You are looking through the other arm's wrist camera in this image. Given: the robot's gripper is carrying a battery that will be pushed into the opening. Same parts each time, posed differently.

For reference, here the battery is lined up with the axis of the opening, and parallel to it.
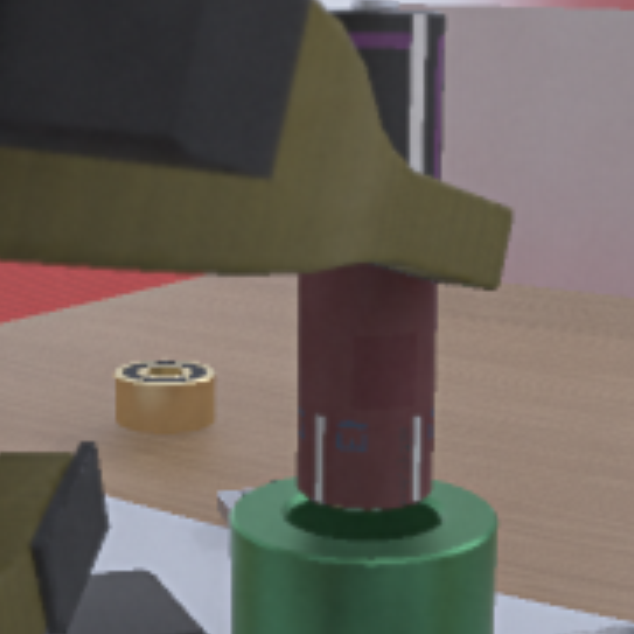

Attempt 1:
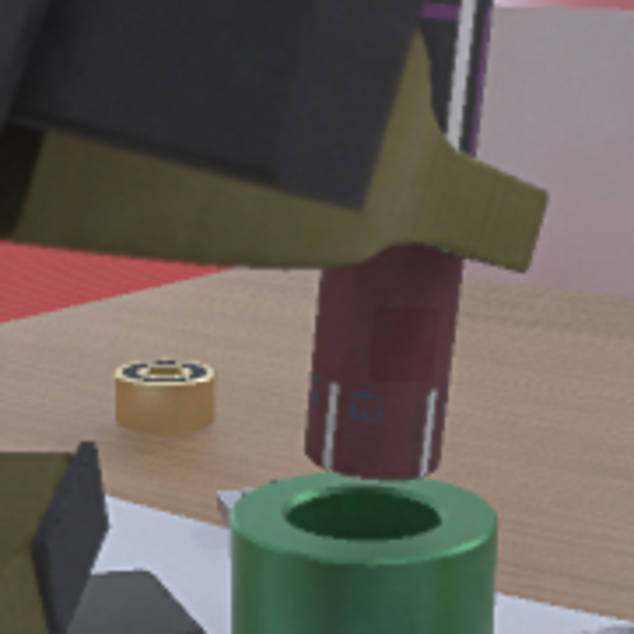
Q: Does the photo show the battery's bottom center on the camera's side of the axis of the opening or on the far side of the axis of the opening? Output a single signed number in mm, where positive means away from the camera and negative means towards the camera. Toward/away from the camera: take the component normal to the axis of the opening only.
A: -0.6
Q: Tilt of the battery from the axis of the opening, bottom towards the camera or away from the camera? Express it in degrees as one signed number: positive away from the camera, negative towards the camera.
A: 3
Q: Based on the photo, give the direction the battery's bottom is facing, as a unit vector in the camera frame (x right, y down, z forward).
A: [-0.11, 0.98, 0.17]

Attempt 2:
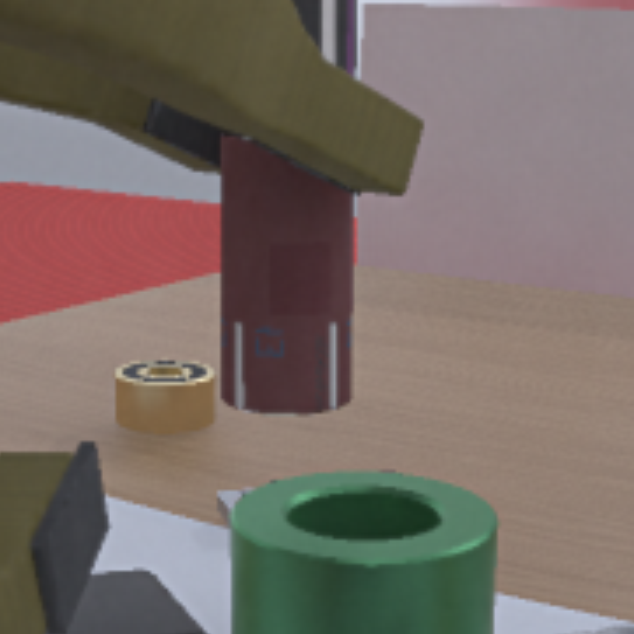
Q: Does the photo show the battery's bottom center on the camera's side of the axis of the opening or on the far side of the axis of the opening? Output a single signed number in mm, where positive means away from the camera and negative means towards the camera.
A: 6.9
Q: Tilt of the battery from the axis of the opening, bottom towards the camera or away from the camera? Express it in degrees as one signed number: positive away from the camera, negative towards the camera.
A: 0
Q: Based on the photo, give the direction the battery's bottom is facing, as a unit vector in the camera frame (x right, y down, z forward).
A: [-0.02, 0.99, 0.11]

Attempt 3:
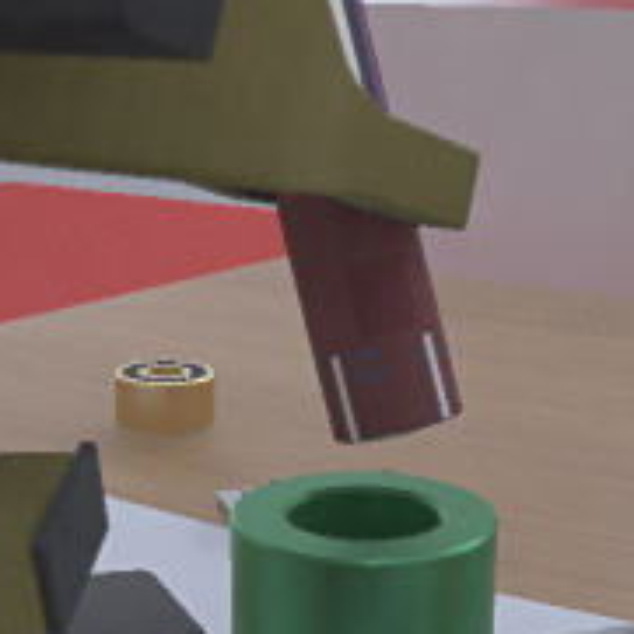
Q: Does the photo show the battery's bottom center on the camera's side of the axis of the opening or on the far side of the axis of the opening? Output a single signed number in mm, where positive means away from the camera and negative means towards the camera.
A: 4.8
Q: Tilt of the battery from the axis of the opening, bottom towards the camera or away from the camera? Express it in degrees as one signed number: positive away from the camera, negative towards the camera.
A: -8
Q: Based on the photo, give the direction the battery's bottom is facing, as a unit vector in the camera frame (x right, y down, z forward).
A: [0.24, 0.97, -0.01]

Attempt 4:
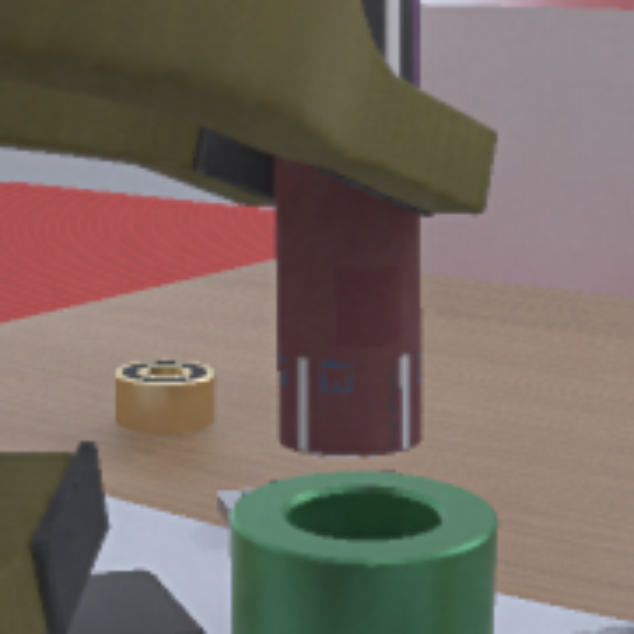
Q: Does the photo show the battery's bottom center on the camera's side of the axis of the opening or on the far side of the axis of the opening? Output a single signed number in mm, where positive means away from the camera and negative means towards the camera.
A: -6.1
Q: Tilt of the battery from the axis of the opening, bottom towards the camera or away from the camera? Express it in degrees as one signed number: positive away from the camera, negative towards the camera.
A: -4
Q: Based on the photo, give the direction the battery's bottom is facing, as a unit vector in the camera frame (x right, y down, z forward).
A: [0.00, 1.00, 0.04]

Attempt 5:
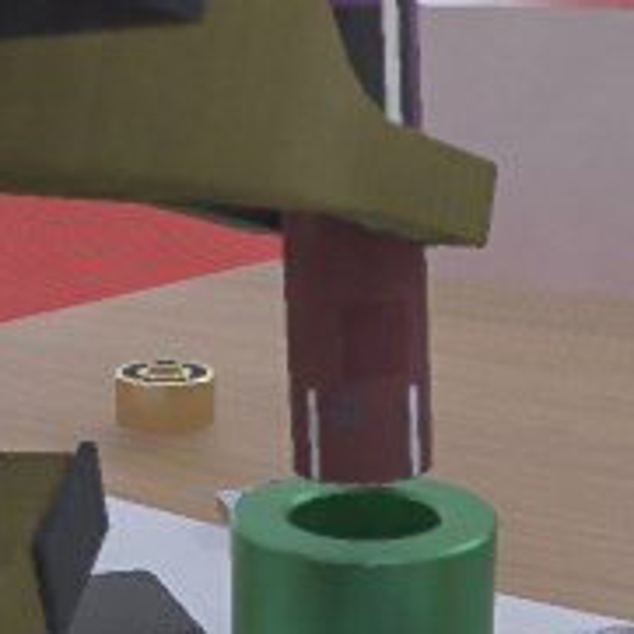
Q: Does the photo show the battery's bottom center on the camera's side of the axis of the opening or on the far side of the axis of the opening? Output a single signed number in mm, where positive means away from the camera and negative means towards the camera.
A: -4.3
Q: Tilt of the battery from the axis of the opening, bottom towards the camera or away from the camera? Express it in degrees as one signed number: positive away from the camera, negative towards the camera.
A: -2
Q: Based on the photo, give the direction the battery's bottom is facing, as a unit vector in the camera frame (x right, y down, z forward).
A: [0.03, 1.00, 0.08]

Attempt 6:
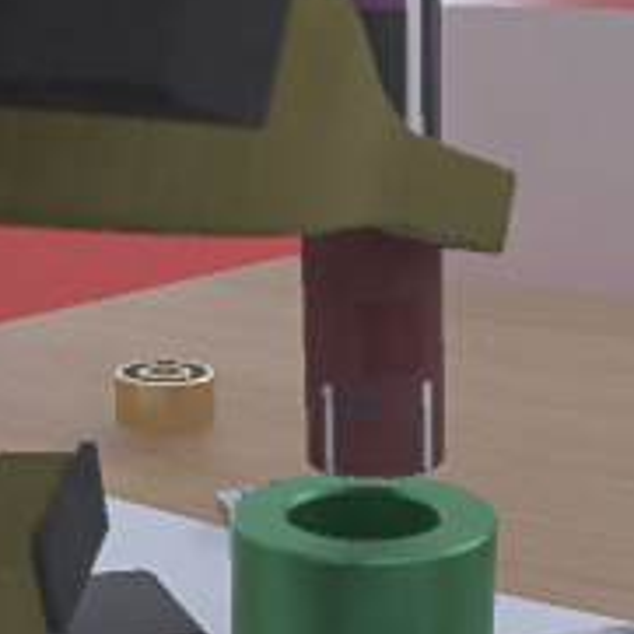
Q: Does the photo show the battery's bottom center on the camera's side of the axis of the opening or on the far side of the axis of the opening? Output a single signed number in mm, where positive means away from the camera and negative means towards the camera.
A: -1.6
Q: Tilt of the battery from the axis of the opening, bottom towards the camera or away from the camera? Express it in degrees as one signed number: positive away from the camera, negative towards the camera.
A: -1
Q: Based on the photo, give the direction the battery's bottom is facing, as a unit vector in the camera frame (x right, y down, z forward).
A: [0.01, 0.99, 0.11]
